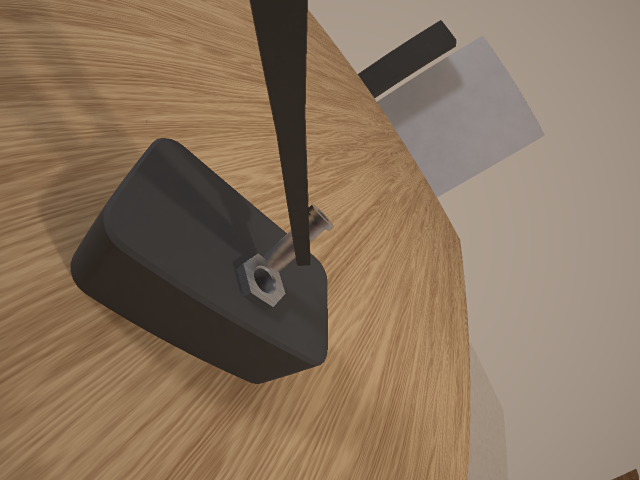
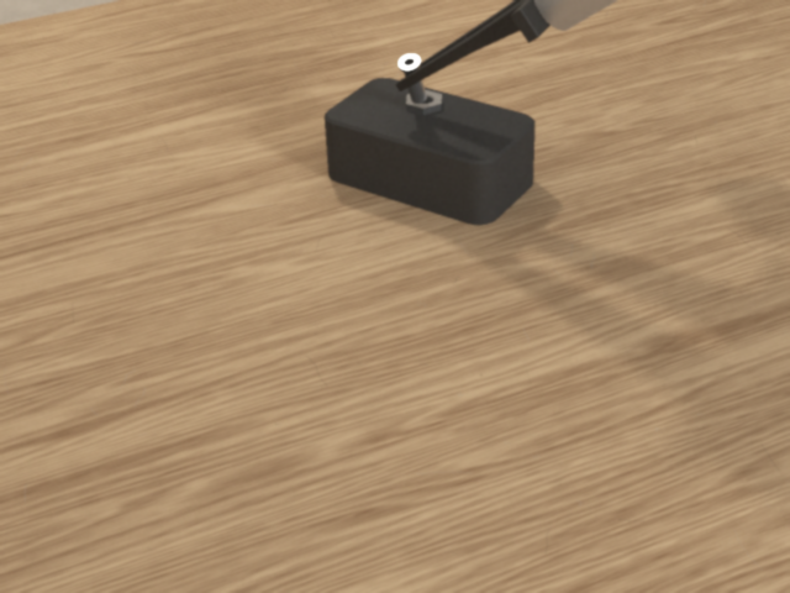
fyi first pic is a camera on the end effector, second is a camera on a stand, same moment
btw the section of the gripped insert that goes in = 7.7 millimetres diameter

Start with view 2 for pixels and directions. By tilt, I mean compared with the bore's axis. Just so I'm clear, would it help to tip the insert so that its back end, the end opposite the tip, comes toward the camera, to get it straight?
No
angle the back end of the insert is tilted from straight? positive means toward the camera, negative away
+17°
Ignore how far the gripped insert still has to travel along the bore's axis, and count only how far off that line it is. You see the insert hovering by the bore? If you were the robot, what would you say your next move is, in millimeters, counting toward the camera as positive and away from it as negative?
-4.8 mm
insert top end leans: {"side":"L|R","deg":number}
{"side":"L","deg":10}
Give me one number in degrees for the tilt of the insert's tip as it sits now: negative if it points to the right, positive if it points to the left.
-10°
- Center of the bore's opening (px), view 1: [265, 279]
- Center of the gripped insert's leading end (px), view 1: [272, 263]
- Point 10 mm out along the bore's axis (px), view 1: [286, 267]
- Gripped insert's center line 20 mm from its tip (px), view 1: [314, 223]
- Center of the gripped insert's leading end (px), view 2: [418, 97]
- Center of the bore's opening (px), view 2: [424, 98]
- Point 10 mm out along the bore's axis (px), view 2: [423, 80]
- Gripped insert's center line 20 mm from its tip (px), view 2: [410, 67]
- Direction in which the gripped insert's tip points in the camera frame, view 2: [0.20, 0.59, 0.78]
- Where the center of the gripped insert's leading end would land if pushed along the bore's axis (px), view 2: [418, 103]
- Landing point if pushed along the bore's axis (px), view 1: [266, 267]
